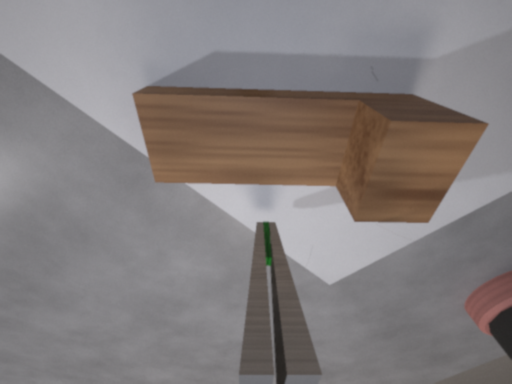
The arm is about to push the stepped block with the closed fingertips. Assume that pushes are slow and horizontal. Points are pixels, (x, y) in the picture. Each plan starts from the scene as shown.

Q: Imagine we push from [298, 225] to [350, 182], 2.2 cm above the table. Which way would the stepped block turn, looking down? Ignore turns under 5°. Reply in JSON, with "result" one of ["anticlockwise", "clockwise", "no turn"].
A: {"result": "anticlockwise"}

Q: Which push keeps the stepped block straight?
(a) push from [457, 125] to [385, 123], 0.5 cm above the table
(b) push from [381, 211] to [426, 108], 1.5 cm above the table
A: (a)

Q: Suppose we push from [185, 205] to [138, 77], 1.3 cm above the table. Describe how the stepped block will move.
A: It slides, and turns clockwise by about 30° (seen from above).

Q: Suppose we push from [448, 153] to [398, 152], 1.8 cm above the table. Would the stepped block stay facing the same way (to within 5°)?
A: Yes.

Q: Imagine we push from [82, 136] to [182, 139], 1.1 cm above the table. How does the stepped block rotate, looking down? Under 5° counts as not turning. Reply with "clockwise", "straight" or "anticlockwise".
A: straight

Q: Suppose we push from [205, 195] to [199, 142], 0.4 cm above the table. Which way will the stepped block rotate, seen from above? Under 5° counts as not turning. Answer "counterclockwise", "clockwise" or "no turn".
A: clockwise

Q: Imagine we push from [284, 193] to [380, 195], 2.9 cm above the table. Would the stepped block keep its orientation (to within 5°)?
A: No

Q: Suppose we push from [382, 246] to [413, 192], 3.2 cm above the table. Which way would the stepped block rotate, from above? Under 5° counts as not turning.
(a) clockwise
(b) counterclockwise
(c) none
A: b

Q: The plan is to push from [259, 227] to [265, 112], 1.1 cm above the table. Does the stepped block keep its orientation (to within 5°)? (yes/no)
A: no
